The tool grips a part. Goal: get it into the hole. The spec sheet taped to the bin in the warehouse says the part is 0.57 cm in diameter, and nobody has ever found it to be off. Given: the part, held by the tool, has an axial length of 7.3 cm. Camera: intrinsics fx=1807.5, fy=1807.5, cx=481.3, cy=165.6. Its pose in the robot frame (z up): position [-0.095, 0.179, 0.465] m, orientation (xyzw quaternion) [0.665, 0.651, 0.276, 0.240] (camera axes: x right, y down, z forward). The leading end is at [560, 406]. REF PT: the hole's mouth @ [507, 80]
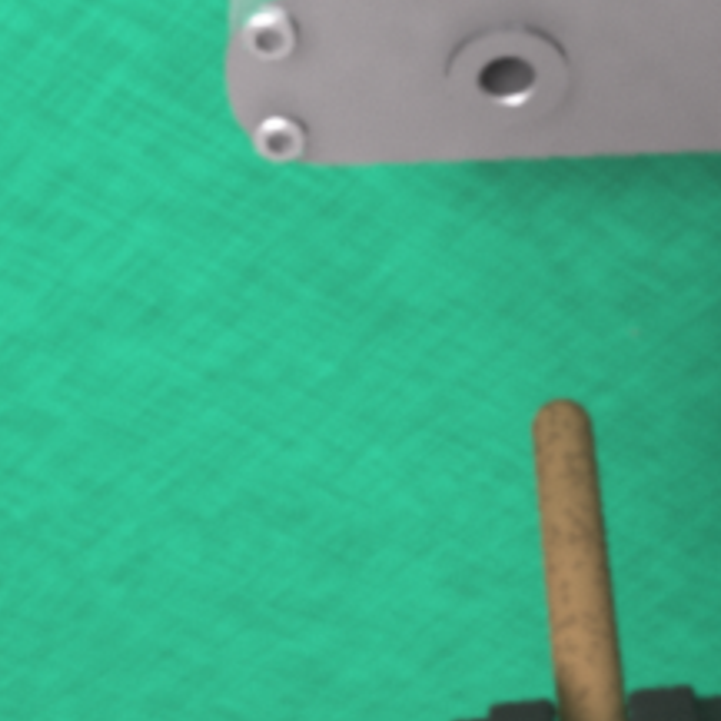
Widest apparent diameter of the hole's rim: 54 px
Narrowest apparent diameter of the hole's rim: 41 px
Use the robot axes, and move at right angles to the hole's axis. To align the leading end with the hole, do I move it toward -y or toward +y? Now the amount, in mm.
-y, 1.8 mm
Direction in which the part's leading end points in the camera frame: [-0.05, -0.66, 0.75]
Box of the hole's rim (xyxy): [481, 59, 534, 100]
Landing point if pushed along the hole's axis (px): [523, 83]
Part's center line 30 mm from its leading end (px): [589, 682]
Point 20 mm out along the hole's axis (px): [520, 202]
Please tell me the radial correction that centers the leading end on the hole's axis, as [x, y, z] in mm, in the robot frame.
[-0.5, -1.8, 0.0]
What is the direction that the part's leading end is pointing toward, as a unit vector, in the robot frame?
[0.03, 0.01, -1.00]
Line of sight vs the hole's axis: 40°
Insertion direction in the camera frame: [-0.06, -0.68, 0.73]
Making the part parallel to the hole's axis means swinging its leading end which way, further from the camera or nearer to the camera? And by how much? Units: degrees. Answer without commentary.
Nearer, 2°
